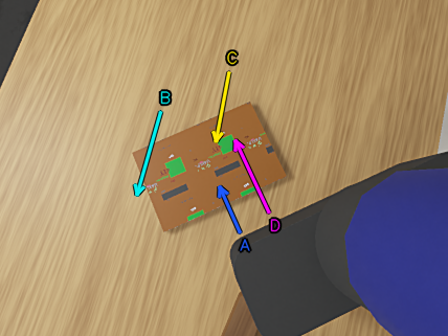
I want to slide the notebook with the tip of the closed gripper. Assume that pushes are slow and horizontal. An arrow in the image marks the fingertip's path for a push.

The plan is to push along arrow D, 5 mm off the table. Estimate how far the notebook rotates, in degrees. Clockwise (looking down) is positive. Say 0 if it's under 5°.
-33
